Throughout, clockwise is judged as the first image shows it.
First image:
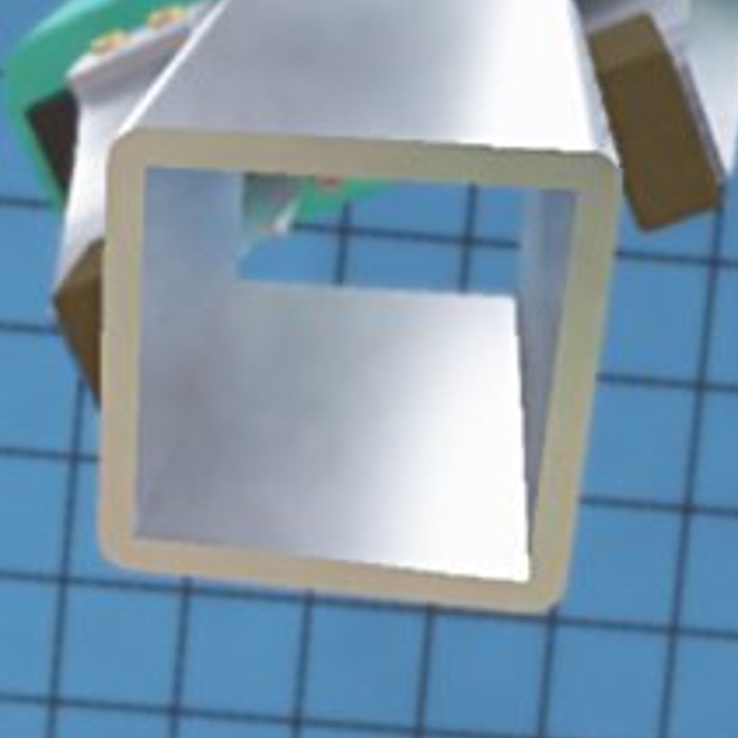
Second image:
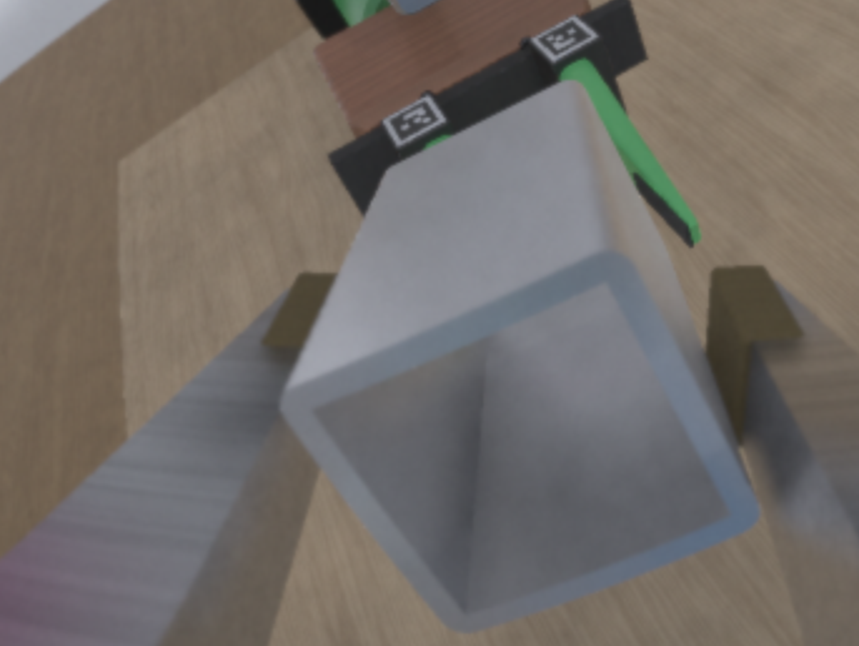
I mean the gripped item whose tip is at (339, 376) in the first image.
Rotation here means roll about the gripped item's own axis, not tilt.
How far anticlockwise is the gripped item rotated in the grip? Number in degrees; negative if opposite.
-26
